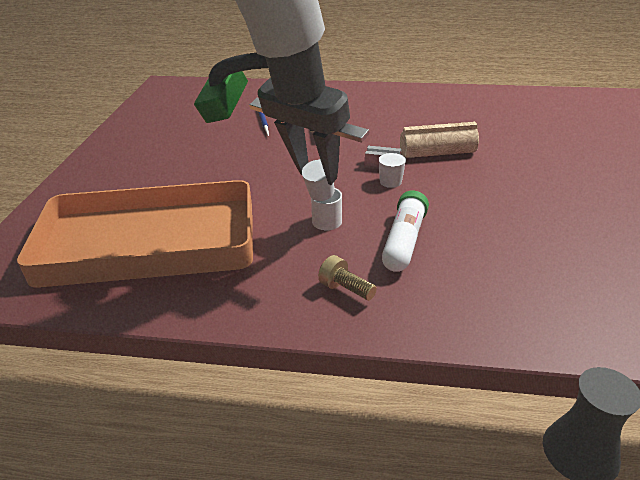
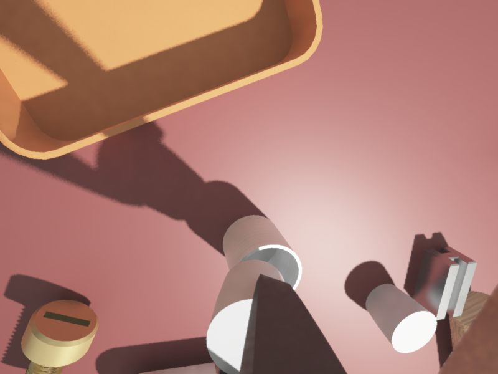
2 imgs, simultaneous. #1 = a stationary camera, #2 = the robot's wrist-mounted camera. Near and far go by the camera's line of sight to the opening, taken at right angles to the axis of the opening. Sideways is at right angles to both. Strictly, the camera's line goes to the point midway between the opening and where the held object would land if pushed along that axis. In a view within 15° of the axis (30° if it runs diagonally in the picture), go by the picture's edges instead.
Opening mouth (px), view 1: (326, 195)
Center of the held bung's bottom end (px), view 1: (321, 192)
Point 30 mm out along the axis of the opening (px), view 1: (325, 171)
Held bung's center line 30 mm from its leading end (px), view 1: (317, 171)
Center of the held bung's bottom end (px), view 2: (254, 287)
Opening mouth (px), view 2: (268, 276)
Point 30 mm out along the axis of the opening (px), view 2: (290, 322)
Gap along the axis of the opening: 0.99 cm
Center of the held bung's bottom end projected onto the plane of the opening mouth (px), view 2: (248, 274)
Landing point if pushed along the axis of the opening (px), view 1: (322, 199)

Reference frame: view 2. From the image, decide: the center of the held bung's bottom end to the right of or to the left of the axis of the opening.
Left

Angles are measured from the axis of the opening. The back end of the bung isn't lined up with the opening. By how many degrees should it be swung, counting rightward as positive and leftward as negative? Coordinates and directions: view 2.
+10.8°

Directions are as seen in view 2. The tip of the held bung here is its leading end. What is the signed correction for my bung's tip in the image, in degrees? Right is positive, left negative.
-10.8°

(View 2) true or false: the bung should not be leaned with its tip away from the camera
true

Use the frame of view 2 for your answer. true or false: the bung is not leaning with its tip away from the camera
false

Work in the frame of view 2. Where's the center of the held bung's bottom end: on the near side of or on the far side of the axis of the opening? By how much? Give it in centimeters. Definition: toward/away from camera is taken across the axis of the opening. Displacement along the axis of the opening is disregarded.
Near side, 0.58 cm

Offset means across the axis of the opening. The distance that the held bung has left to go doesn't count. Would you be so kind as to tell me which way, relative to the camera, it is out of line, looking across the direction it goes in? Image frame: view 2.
Toward the camera

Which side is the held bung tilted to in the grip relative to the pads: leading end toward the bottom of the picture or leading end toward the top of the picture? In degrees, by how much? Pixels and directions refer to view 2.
Hard to tell from this view: probably between 13.0° up and 30.0° down. A closer look or another angle would help.

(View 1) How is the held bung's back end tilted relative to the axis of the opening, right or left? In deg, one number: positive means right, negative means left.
-7.4

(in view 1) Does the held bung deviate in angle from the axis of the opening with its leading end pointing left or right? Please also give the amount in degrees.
Right, 7.4°
